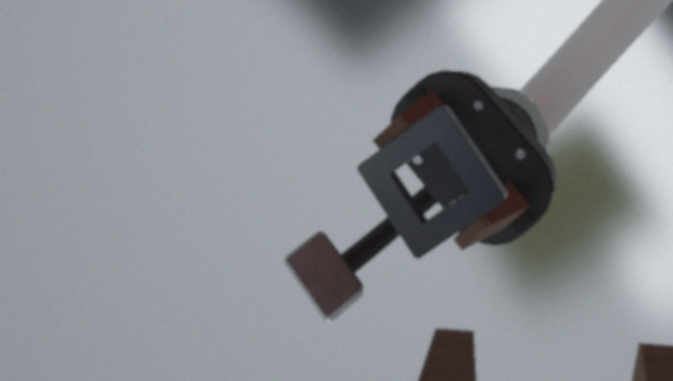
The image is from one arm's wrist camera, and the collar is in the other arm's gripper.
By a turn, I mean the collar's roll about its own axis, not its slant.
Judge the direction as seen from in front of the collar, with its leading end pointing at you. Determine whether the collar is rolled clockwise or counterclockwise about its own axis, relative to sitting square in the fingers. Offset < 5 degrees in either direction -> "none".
clockwise
